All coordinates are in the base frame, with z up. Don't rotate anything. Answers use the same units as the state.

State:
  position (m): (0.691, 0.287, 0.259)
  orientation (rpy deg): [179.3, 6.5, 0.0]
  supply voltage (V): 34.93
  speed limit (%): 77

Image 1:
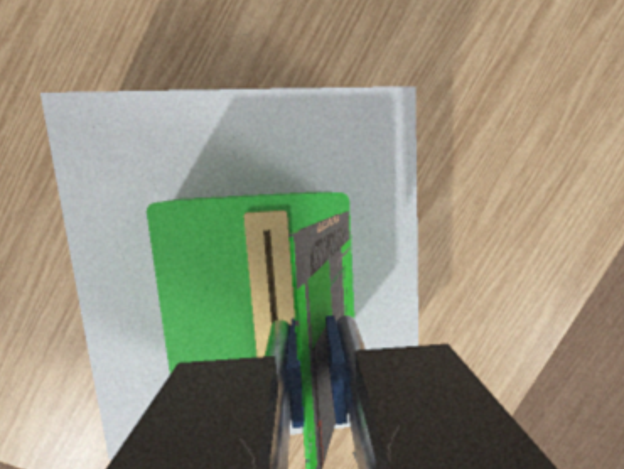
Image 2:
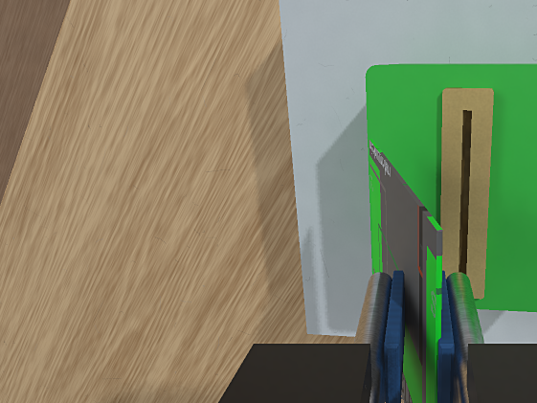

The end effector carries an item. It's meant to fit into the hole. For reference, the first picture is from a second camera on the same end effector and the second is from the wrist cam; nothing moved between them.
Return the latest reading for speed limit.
77%

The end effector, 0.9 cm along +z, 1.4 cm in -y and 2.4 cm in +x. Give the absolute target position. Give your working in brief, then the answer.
Now at (0.691, 0.287, 0.259)
Move by (0.024, -0.014, 0.009)
x: 0.691 + 0.024 = 0.715
y: 0.287 - 0.014 = 0.273
z: 0.259 + 0.009 = 0.268
So: (0.715, 0.273, 0.268)
